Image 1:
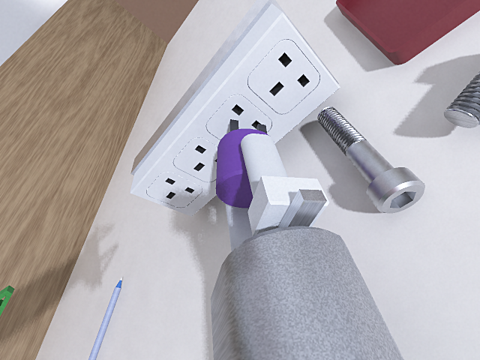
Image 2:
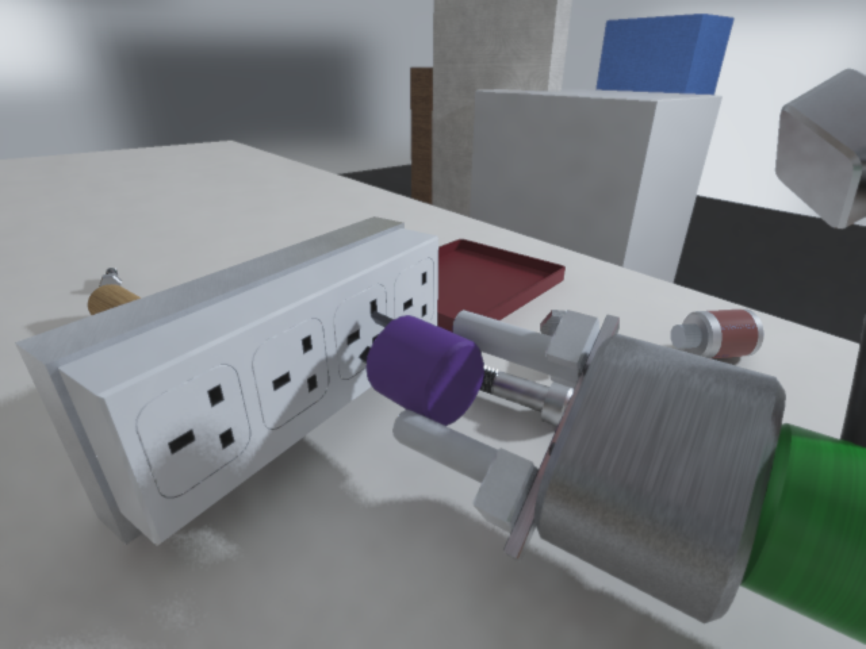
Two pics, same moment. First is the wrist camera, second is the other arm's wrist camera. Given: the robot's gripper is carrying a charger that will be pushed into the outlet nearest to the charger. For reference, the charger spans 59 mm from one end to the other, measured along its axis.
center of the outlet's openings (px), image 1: x=239, y=126
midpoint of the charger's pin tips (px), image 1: x=244, y=133
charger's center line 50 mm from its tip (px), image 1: x=248, y=181
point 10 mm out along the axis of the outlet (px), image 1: x=241, y=133
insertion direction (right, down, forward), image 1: [-0.14, -0.71, 0.69]
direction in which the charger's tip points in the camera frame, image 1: [-0.03, -0.78, 0.62]
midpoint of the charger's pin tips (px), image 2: x=372, y=342
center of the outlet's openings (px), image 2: x=363, y=331
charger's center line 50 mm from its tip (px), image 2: x=443, y=378
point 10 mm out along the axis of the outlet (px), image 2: x=377, y=337
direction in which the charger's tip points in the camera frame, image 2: [-0.73, -0.32, 0.60]
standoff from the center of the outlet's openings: 0.0062 m
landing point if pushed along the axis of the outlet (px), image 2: x=363, y=338
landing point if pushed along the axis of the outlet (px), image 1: x=243, y=128

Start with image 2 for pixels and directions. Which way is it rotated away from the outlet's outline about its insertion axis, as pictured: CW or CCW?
CCW

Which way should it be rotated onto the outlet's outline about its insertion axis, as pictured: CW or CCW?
CW

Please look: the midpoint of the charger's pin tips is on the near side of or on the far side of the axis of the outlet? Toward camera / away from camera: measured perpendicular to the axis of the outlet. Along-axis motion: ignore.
far side

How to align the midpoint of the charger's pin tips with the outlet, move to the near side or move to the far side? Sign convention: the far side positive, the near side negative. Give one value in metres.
-0.0028

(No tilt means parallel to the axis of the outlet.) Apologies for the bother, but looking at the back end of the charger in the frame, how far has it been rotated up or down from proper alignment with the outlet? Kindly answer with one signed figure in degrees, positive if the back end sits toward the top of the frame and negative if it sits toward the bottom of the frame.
-5°

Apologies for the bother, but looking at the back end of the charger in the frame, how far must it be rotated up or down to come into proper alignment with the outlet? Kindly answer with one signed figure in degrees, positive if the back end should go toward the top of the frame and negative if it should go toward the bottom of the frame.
+5°

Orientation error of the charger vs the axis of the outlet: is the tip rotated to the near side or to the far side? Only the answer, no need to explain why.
far side

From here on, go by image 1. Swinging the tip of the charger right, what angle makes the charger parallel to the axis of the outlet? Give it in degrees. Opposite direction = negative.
-7

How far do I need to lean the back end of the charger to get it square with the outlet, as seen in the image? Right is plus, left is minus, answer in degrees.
7°
